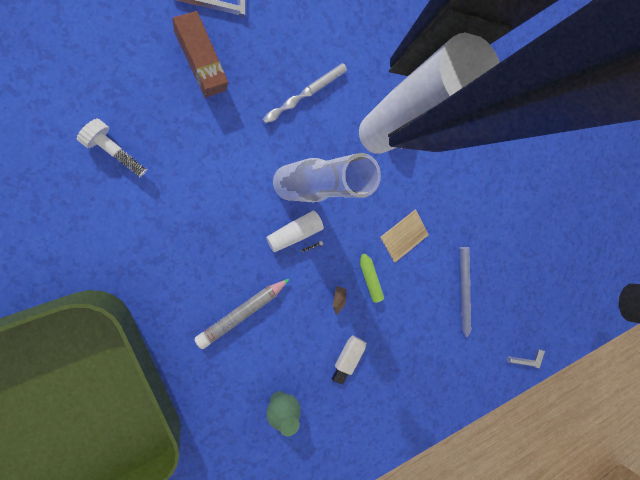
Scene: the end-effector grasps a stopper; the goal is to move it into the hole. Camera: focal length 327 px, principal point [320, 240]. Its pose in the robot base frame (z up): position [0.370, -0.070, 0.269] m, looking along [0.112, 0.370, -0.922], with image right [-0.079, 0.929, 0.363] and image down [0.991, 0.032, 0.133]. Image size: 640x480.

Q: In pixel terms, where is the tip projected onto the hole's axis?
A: [408, 170]
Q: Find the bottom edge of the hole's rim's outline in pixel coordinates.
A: [364, 193]
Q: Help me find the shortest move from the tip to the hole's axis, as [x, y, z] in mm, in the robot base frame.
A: [11.4, 15.2, 0.0]
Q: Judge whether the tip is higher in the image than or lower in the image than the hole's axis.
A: higher
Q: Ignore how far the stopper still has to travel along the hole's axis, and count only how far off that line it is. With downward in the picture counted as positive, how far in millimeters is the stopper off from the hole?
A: -15 mm
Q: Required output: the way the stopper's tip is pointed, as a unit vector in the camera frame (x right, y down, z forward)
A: [-0.32, 0.01, 0.95]
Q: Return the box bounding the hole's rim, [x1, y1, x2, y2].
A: [345, 156, 377, 194]
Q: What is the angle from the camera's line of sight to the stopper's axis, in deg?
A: 34
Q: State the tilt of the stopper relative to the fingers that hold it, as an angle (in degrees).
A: 0
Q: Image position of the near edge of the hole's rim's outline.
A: [345, 179]
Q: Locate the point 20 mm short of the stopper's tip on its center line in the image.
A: [408, 113]
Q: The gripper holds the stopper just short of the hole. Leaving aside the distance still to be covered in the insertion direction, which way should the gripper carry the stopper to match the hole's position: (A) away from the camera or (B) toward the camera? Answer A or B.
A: A
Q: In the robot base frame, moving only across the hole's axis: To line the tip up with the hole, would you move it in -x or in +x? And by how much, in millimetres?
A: 11 mm +x
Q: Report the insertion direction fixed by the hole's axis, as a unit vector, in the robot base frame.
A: [0.00, 0.00, -1.00]
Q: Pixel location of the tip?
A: [376, 134]
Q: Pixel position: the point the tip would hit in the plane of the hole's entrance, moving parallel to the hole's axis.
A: [335, 147]
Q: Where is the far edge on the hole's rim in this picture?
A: [377, 172]
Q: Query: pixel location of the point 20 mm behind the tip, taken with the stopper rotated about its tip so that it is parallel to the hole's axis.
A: [410, 123]
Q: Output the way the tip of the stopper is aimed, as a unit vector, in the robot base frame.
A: [0.14, 0.05, -0.99]
